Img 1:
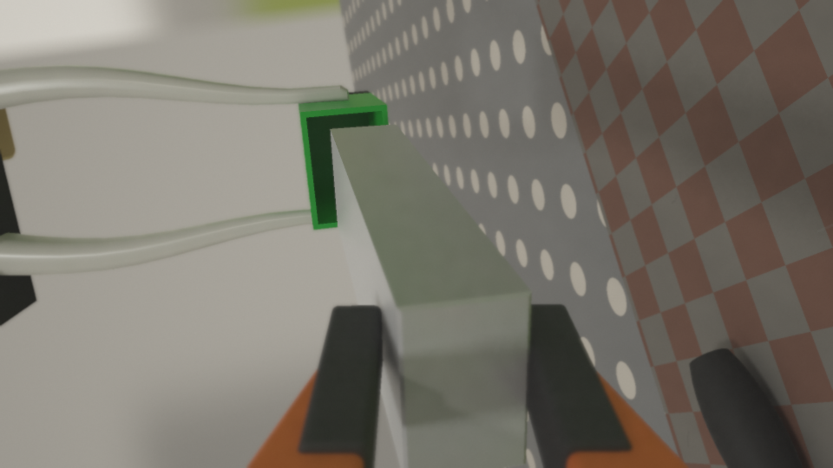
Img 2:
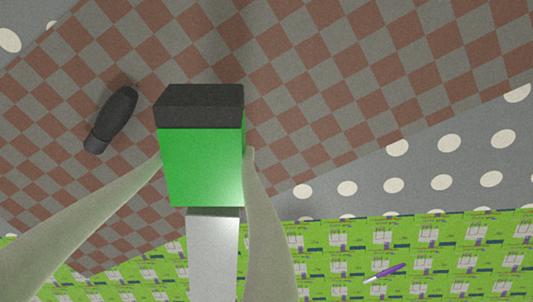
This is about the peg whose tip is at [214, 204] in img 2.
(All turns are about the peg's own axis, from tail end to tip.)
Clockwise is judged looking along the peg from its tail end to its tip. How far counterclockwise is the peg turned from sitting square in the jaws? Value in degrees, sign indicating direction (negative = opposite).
2
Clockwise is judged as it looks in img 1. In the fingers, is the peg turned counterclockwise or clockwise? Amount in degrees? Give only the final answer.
Counterclockwise, 2°
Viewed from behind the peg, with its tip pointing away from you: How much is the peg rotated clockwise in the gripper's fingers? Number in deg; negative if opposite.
-2
